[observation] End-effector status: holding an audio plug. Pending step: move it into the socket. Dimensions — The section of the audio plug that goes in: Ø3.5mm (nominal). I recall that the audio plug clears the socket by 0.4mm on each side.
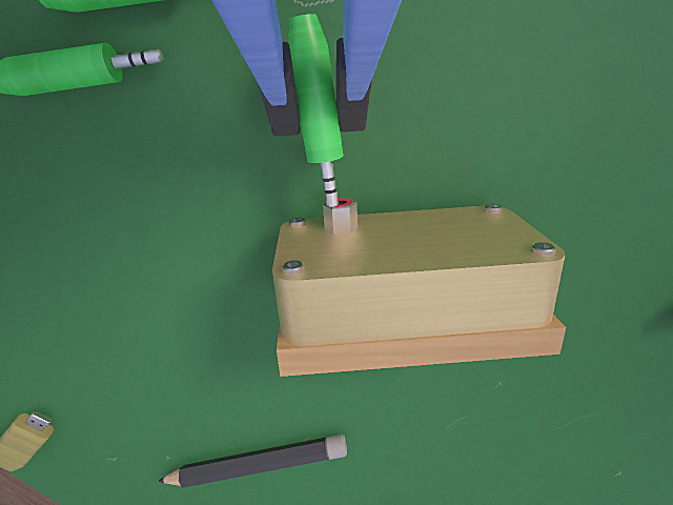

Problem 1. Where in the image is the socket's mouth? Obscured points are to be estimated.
x=339, y=202
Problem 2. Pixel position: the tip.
x=332, y=205
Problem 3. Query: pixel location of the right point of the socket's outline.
x=346, y=202
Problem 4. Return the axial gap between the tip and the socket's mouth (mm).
0.3
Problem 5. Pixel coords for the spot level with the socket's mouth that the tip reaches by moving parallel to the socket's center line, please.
x=332, y=206
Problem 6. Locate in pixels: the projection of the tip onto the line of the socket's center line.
x=339, y=201
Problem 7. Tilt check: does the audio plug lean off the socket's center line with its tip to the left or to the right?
Right
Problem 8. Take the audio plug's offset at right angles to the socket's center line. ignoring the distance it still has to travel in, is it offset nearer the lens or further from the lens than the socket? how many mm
nearer the lens, 3.4 mm
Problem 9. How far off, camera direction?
3.4 mm too close to the camera.
